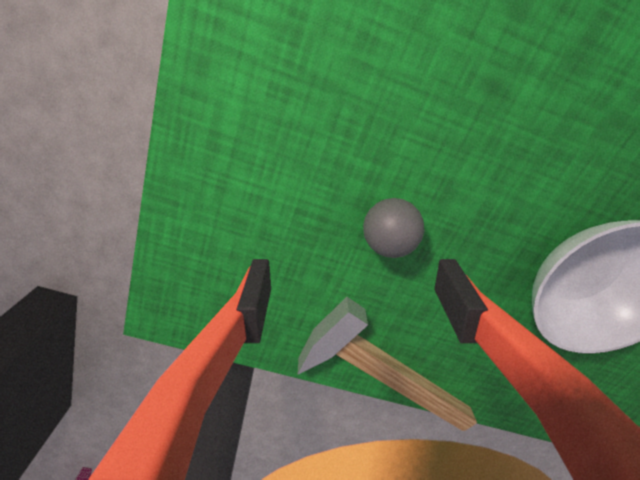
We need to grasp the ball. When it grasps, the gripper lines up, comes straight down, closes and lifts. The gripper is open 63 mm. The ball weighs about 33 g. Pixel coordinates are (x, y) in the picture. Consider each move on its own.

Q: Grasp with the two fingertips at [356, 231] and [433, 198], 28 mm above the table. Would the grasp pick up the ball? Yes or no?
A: Yes

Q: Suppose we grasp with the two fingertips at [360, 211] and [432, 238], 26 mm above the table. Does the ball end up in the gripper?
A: Yes

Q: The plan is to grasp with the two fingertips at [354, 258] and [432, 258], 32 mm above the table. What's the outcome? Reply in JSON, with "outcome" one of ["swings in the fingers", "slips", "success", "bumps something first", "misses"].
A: {"outcome": "slips"}

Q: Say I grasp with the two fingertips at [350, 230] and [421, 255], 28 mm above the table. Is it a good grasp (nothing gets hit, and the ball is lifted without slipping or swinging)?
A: Yes

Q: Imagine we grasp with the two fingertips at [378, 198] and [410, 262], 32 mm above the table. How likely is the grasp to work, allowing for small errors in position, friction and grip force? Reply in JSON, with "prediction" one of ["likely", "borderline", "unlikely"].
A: {"prediction": "borderline"}

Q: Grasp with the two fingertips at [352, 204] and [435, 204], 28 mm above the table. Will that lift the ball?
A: No.

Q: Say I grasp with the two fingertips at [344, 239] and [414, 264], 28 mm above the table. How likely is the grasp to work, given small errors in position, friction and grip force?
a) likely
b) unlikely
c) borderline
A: b

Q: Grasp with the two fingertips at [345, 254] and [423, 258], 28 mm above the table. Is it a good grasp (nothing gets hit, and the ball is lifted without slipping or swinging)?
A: No
